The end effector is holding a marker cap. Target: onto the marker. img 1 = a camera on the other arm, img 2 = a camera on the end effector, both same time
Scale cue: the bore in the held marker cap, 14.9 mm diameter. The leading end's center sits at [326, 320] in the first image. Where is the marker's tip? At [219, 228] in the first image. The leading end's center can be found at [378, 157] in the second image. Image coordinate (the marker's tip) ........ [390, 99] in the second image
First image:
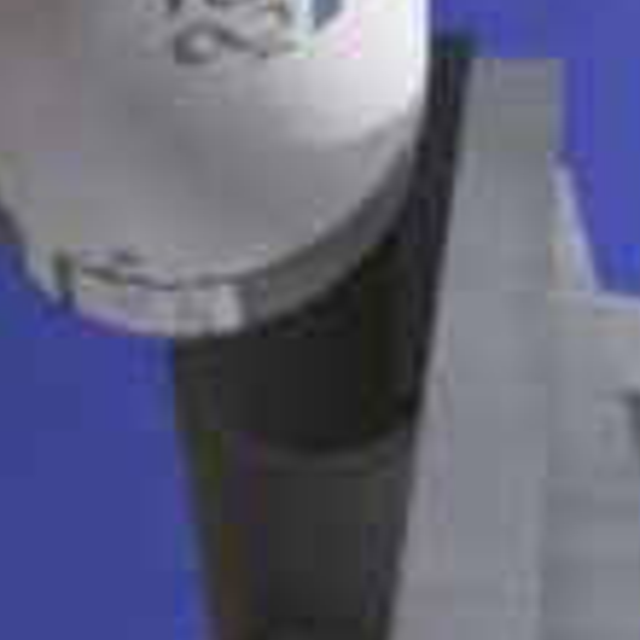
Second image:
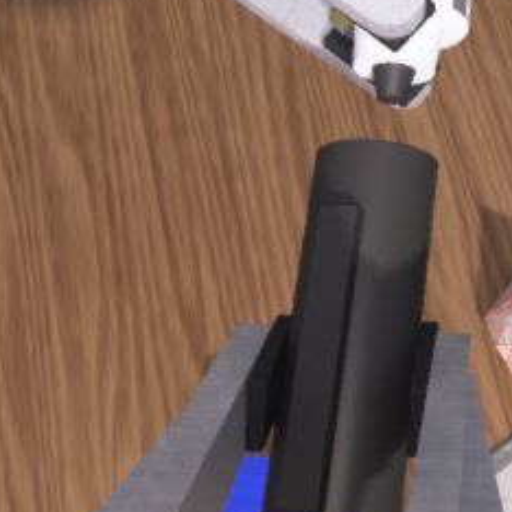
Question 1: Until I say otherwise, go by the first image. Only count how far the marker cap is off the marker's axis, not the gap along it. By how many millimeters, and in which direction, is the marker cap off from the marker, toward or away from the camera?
1.4 mm toward the camera
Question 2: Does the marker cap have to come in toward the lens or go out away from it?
out
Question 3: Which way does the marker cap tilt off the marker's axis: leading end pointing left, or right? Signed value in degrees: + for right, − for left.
0
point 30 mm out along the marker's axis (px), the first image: [244, 442]
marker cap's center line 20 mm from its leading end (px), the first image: [334, 458]
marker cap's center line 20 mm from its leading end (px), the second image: [359, 299]
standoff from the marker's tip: 10.8 mm
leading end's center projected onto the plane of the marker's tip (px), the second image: [386, 87]
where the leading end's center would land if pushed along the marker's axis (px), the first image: [321, 237]
